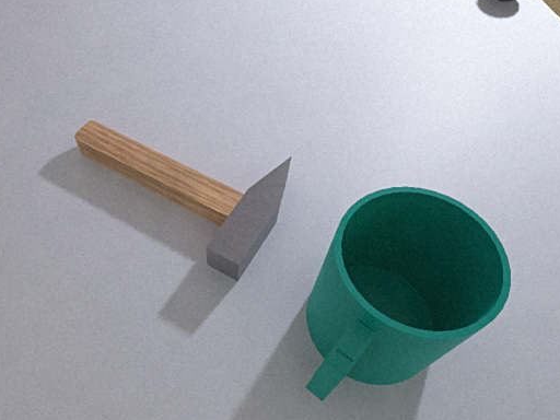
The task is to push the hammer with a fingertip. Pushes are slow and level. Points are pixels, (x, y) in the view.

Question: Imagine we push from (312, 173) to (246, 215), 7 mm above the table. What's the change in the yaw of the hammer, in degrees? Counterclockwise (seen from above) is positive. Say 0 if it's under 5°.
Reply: 30
